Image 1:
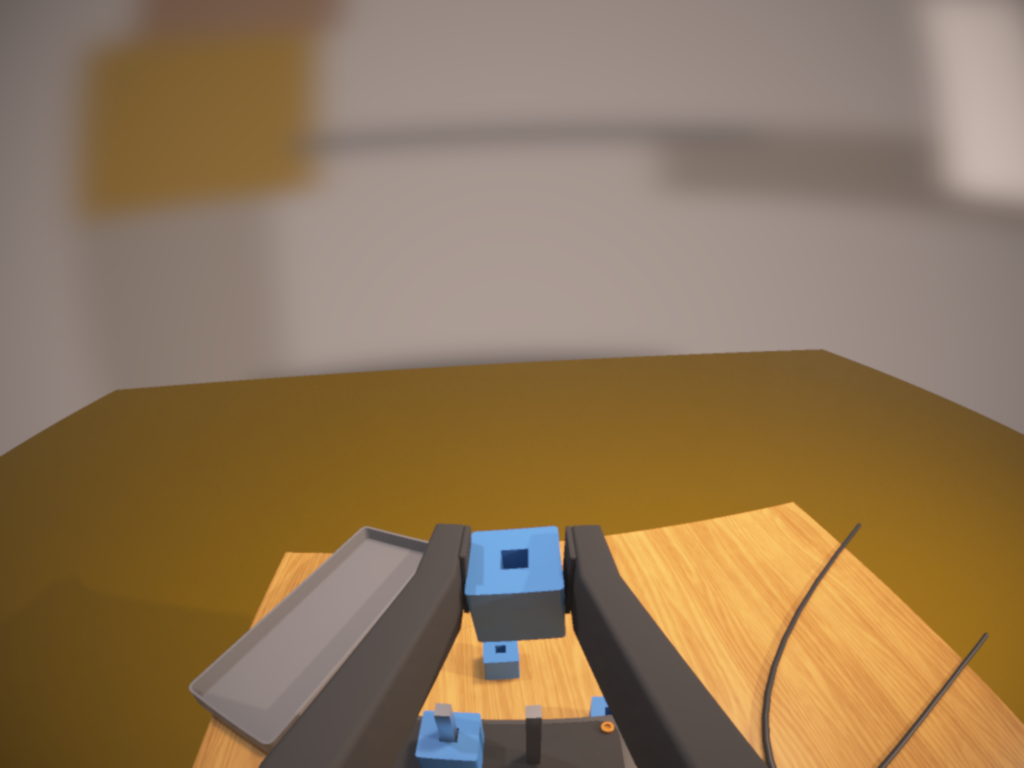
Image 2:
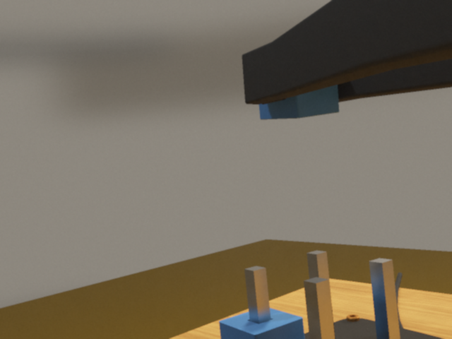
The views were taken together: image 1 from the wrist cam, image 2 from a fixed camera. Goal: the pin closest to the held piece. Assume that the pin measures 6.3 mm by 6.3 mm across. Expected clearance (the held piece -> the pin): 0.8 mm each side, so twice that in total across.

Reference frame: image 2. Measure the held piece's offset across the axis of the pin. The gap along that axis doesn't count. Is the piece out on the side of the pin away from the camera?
No

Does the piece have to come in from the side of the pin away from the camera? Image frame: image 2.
No

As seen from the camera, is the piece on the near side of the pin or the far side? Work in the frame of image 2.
near

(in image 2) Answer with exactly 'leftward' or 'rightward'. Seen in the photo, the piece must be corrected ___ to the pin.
rightward

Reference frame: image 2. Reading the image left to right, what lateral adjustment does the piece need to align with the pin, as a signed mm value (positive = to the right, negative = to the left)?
+2 mm

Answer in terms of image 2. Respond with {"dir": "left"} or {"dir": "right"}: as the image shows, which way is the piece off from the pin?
{"dir": "left"}

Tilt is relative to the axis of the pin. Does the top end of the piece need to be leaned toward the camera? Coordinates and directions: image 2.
No
